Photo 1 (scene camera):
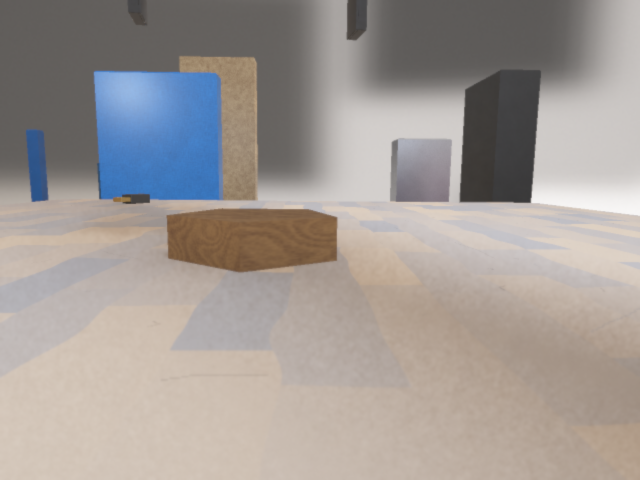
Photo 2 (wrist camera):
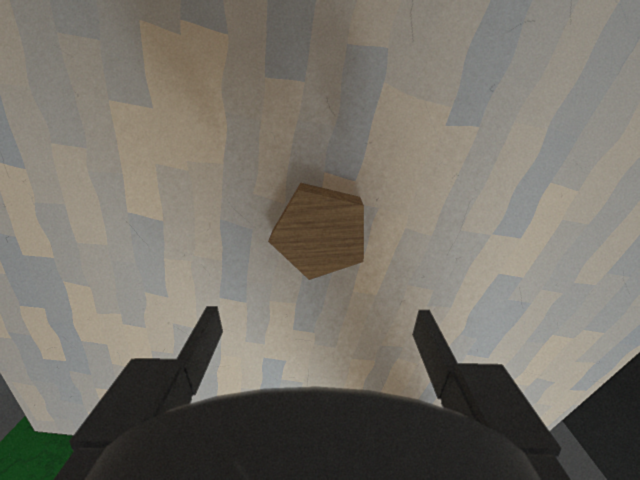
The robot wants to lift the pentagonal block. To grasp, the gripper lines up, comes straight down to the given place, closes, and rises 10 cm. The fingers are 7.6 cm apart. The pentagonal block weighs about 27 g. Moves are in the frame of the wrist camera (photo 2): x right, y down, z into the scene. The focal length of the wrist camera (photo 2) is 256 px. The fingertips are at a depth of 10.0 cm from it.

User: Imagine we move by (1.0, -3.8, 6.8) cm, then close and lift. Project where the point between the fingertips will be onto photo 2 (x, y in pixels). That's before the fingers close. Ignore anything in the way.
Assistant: (334, 230)

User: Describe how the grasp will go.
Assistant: A finger hits the pentagonal block on the way in.
